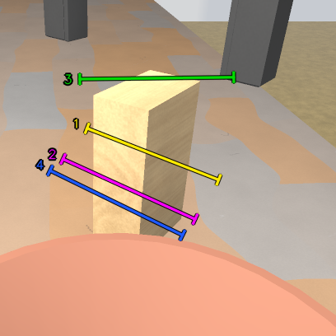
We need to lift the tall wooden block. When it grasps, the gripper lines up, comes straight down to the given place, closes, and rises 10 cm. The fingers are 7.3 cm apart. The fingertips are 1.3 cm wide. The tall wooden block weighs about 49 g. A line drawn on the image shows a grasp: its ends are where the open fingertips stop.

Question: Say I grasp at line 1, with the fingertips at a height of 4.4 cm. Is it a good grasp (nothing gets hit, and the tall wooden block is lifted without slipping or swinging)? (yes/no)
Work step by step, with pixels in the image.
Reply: Open fingertips: (87, 128) and (218, 179)
Way in: clear.
The fingers overlap it by 3.0 cm from their tips.
Width at the pads: 2.5 cm
Once gripped, the pads press on it head-on.
Weight: about 49 g
Center of mass: (143, 165), 0.1 cm horizontally from the middle of where it's gripped
The pads can hold that.
Answer: yes
